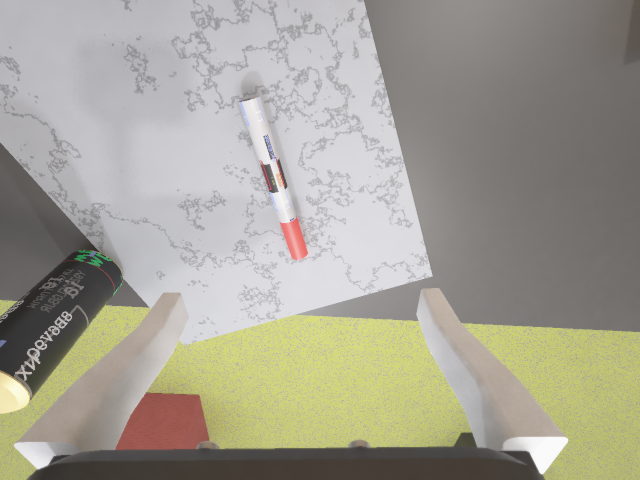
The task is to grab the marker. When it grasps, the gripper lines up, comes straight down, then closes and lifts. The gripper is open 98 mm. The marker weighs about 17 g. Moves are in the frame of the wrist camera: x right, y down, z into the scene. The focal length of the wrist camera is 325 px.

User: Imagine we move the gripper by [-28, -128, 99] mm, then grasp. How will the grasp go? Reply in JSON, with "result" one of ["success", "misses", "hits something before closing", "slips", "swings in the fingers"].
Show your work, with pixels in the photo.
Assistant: Open fingertips: [203, 101] and [338, 98]
Their height above the table: 6 mm
Way in: clear.
The fingers overlap it by 10 mm from their tips.
Width at the pads: 16 mm
Once gripped, the pads press on it head-on.
Weight: about 17 g
Center of mass: [278, 187], 67 mm horizontally from the middle of where it's gripped
The pads can hold that.
Answer: {"result": "success"}
